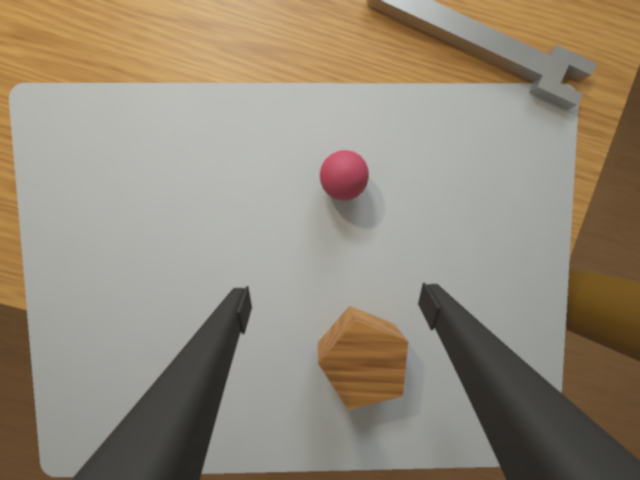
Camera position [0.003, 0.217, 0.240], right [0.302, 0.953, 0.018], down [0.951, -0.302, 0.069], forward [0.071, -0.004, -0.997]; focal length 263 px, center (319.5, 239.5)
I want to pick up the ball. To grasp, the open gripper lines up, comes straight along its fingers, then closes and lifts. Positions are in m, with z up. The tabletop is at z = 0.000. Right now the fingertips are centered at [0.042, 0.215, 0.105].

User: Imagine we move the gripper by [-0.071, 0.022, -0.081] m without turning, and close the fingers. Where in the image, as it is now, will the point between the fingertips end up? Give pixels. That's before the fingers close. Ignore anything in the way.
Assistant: [327, 176]

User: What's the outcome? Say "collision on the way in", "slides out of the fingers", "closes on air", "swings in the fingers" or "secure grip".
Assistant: secure grip
